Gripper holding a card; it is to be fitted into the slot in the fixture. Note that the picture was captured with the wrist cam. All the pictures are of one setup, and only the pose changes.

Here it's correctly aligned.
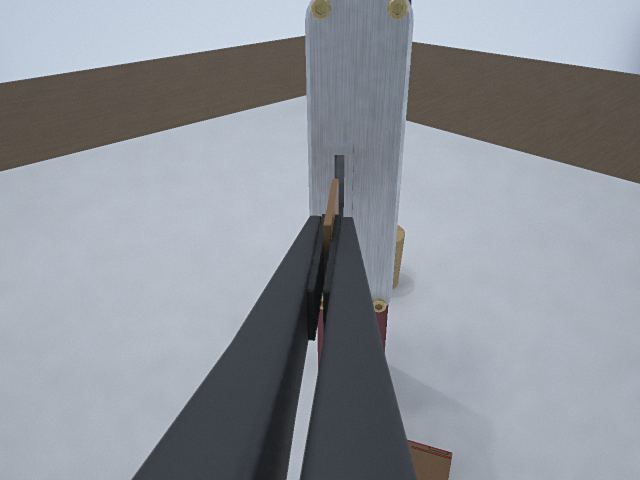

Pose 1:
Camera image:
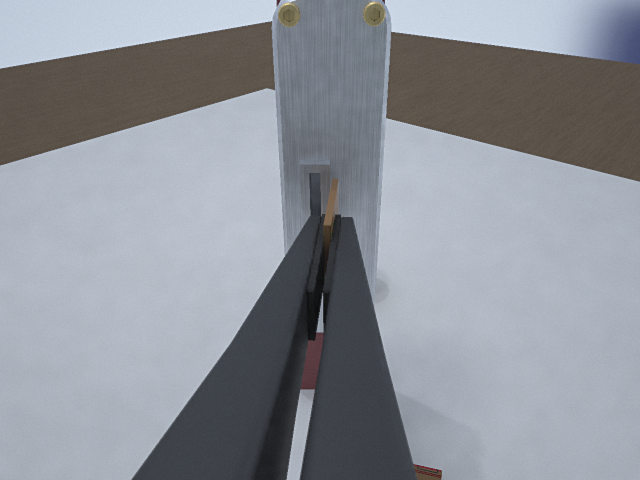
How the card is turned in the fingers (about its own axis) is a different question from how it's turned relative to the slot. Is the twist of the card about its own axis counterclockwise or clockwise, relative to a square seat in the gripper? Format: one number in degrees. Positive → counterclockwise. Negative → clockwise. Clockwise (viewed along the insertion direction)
0

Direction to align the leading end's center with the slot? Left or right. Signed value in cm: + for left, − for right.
0.69

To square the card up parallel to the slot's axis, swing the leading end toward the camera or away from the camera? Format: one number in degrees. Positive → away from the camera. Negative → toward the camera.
-1

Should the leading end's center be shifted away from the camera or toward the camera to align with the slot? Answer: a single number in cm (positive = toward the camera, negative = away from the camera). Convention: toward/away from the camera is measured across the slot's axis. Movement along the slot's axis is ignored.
0.02

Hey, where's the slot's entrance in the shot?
[315, 207]

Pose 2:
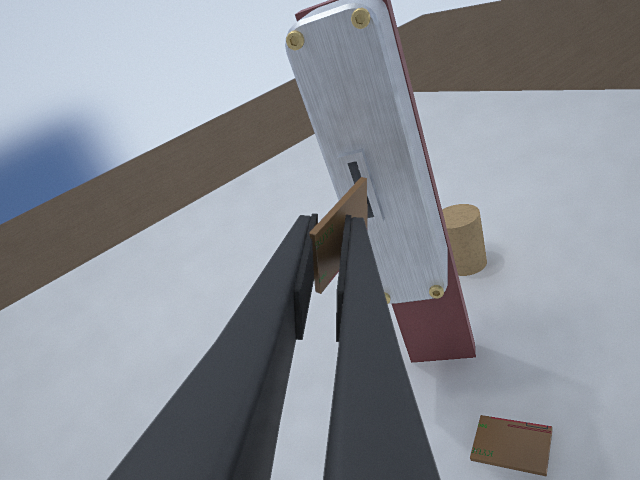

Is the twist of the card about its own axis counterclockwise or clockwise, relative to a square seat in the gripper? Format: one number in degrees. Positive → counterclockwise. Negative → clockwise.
2

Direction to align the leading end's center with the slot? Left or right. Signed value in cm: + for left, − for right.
0.30

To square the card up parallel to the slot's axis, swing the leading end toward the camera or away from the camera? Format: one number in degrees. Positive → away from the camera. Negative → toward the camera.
12

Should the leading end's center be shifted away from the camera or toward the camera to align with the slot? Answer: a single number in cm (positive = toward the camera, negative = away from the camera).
-1.15

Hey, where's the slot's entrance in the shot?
[361, 190]

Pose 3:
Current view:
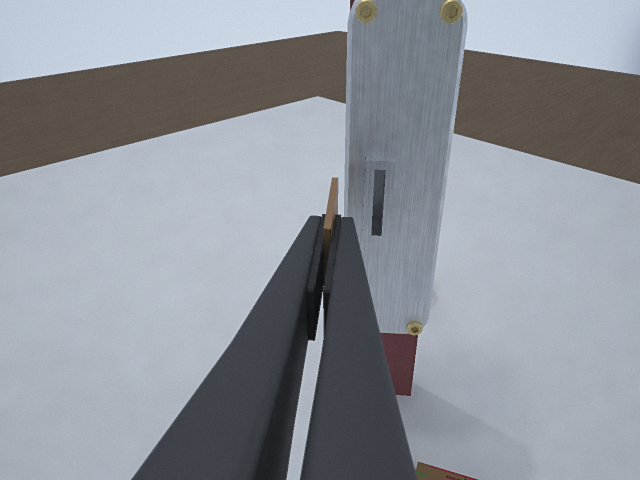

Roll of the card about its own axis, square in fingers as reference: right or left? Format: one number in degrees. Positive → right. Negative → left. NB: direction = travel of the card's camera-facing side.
0

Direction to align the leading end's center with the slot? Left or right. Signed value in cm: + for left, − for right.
-1.47

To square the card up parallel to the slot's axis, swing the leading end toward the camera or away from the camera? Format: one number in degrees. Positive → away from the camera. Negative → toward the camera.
3

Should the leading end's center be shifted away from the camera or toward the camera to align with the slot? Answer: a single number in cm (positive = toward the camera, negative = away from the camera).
0.06

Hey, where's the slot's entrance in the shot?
[378, 203]

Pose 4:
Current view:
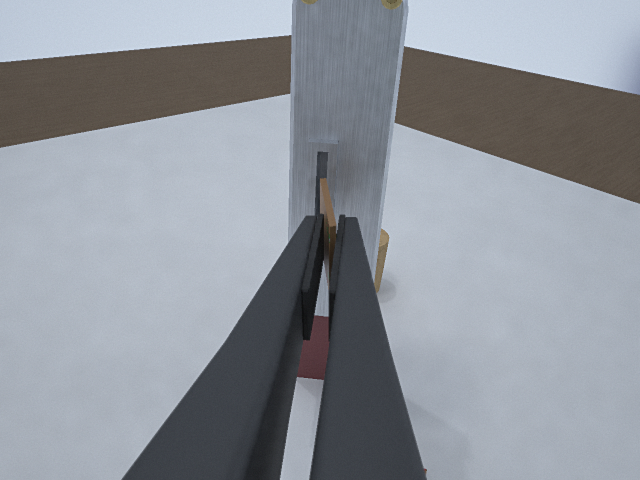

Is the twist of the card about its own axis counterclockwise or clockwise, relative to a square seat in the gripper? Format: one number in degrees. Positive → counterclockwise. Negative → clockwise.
0

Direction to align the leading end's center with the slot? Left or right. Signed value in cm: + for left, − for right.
0.25

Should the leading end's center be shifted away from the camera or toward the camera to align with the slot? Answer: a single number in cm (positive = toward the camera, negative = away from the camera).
0.46

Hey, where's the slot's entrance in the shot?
[321, 186]

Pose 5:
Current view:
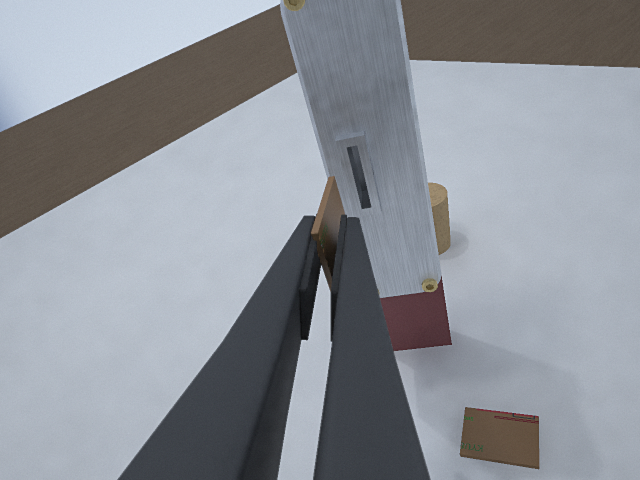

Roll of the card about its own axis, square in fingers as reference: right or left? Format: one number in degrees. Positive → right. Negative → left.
-14

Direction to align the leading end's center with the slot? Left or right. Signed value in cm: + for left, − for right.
-0.63

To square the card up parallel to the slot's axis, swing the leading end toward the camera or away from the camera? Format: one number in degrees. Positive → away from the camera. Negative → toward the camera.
1

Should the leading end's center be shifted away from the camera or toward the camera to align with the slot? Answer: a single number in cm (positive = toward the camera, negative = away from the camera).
0.45

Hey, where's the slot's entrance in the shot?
[359, 178]

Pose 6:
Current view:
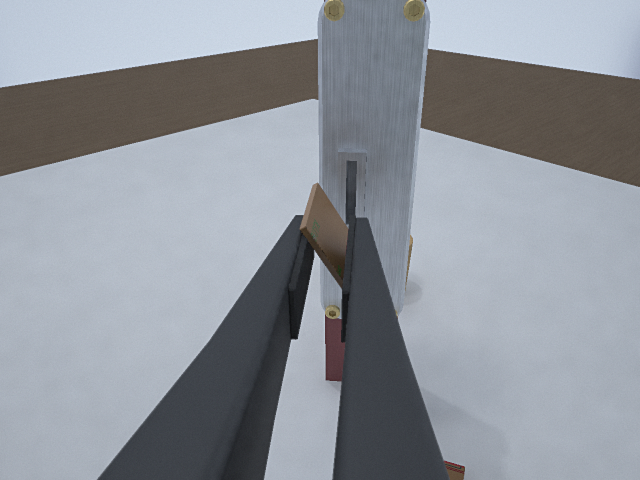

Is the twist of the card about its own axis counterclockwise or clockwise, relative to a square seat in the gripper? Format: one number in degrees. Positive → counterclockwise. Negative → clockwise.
32

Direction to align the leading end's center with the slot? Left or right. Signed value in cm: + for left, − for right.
-0.52

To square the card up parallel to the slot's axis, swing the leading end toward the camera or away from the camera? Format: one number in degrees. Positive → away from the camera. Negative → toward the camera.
-1

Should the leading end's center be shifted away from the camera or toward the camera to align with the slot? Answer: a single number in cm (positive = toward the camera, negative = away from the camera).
0.13

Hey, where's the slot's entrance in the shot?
[351, 193]

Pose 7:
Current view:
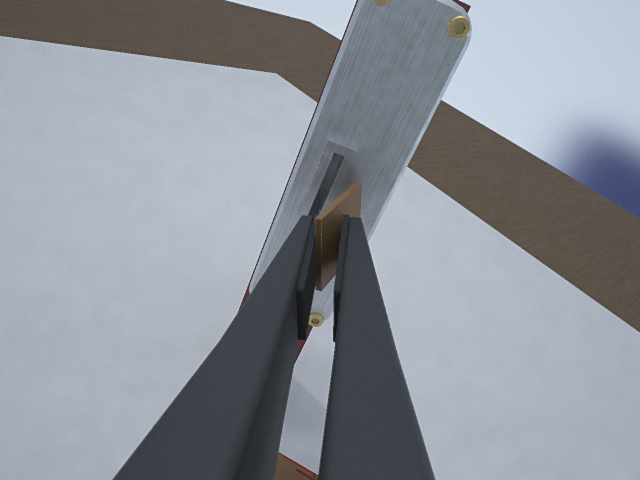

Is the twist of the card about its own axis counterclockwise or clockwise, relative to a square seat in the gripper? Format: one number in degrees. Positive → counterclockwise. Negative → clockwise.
0

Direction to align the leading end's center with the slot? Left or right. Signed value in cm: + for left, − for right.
1.22

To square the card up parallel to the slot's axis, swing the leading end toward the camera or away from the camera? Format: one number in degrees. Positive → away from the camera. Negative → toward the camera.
0

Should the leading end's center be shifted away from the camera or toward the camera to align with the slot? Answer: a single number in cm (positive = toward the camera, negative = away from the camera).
0.71

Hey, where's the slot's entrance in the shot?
[325, 187]
